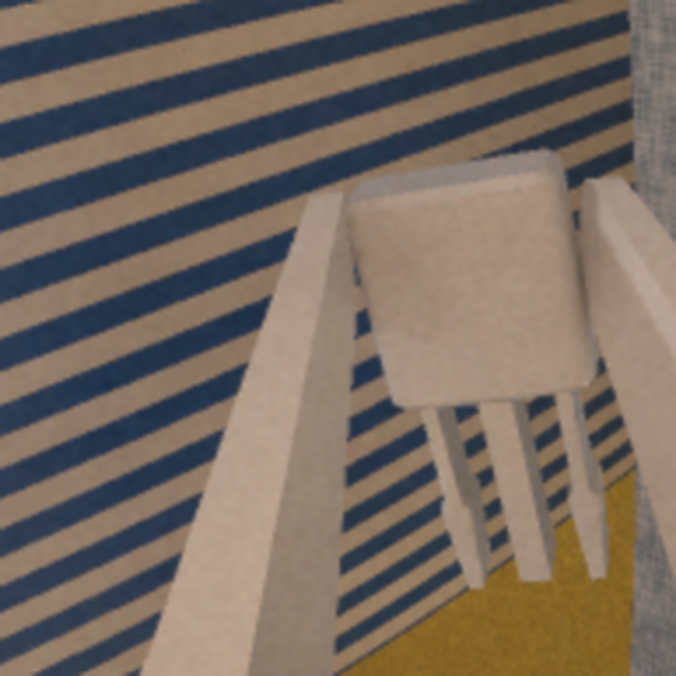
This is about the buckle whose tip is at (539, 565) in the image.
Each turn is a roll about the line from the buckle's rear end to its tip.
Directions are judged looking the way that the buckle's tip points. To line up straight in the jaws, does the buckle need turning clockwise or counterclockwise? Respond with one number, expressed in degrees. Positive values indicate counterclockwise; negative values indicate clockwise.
+12

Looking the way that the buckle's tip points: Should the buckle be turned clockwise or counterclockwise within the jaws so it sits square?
Counterclockwise

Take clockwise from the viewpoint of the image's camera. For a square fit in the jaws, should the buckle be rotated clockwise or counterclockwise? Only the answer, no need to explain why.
Counterclockwise

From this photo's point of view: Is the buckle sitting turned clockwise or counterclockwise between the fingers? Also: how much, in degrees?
12 degrees clockwise
